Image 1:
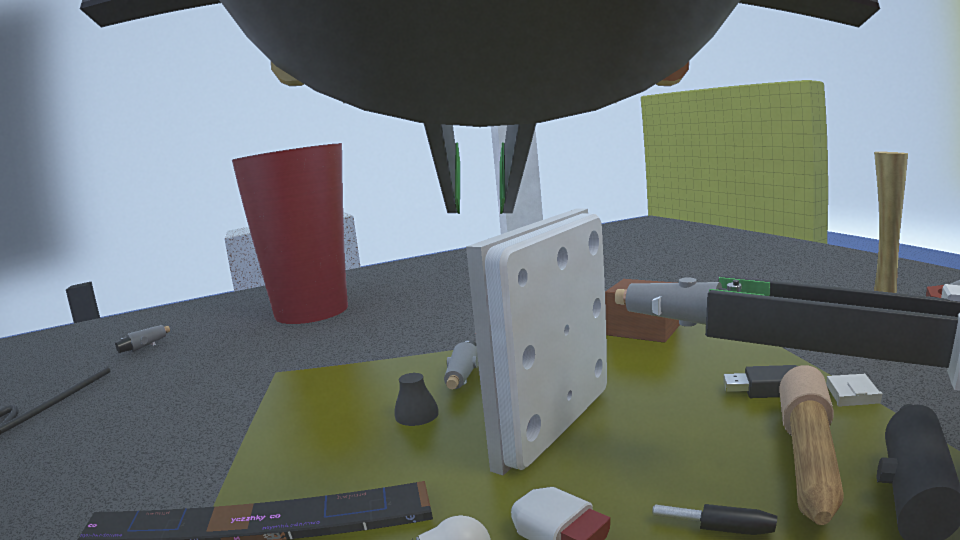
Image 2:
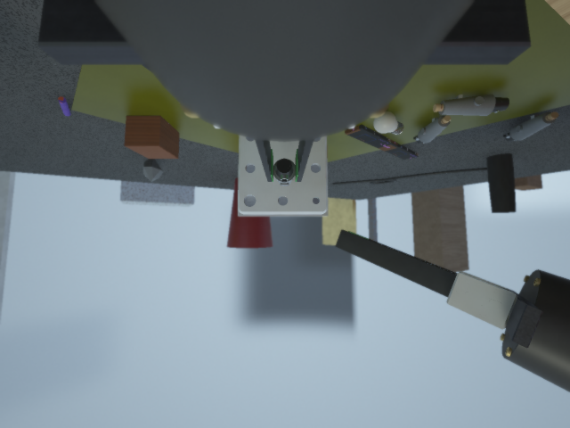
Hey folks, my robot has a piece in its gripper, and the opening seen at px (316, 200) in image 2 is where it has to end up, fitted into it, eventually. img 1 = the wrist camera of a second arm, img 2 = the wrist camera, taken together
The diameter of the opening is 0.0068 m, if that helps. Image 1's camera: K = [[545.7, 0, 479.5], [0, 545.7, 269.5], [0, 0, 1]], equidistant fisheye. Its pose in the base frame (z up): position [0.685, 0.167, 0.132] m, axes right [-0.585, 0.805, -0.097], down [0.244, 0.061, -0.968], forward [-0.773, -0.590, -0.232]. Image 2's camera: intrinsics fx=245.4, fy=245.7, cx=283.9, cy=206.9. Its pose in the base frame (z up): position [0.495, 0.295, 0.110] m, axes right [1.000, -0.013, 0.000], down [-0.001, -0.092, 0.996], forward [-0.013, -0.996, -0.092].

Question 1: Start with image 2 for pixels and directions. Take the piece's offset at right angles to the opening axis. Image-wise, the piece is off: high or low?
High

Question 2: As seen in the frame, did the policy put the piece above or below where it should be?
Above

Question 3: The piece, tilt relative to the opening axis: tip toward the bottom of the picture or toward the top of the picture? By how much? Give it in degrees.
Up, 1°

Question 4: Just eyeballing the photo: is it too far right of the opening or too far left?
It's too far left.

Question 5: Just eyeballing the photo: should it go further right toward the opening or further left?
It should go further right.
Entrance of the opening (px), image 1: (522, 277)
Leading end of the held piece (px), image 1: (617, 296)
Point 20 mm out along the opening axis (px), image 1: (571, 281)
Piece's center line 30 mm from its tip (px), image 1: (690, 302)
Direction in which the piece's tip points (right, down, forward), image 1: [-0.80, -0.05, 0.60]
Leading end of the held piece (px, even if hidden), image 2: (284, 181)
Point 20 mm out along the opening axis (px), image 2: (318, 197)
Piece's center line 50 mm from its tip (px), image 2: (284, 166)
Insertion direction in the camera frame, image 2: [0.01, 0.09, 1.00]
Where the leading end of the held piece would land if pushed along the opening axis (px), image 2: (285, 186)
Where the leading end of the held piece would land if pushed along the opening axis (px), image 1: (562, 291)
